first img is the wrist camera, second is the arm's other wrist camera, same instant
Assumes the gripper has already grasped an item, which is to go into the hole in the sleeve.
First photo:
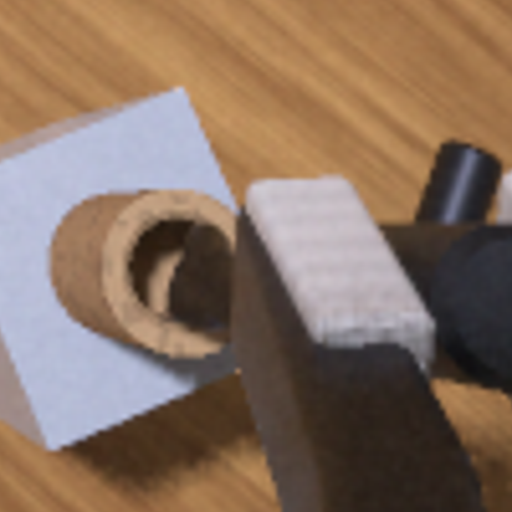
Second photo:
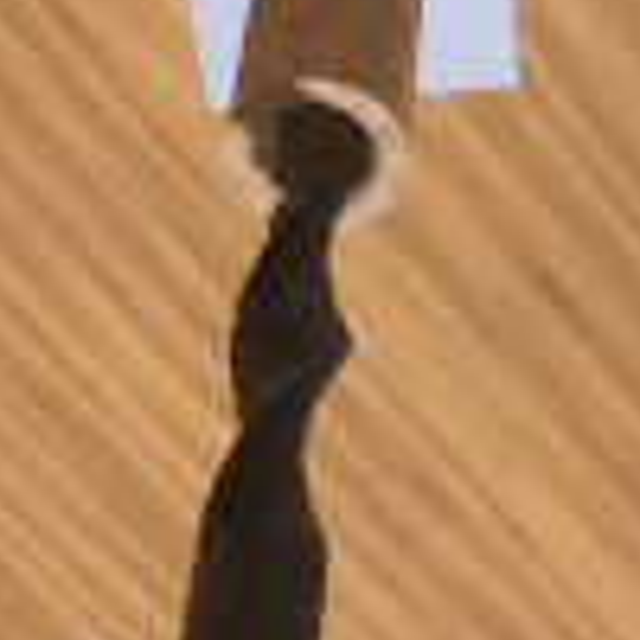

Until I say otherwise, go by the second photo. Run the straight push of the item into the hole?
Yes. It's lined up and straight, so slide it straight in.
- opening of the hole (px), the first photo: (181, 271)
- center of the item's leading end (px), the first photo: (197, 274)
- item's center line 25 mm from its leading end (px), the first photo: (275, 282)
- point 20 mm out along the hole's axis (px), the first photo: (238, 277)
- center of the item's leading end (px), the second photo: (310, 205)
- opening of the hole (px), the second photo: (315, 158)
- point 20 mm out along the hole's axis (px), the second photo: (293, 318)
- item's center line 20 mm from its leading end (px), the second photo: (287, 373)
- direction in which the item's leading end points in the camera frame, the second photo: [0.11, -0.68, 0.73]
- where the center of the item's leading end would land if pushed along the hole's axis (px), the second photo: (316, 157)
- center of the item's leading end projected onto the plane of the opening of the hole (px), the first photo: (181, 273)
